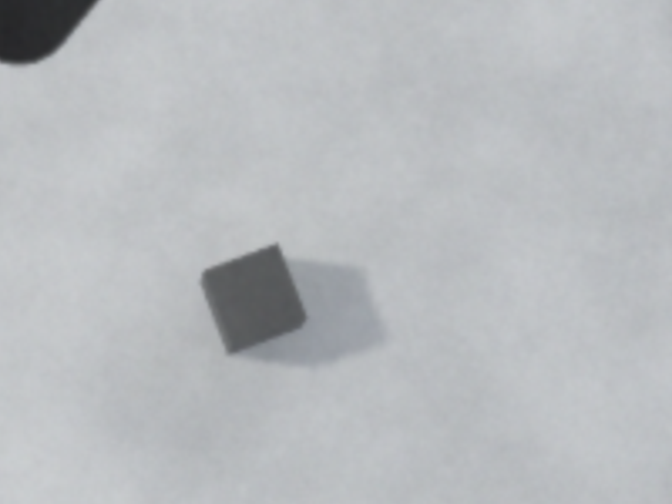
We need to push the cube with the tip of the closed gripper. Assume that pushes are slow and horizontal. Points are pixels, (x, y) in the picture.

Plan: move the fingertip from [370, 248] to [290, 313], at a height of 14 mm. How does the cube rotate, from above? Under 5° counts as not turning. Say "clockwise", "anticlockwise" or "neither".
clockwise
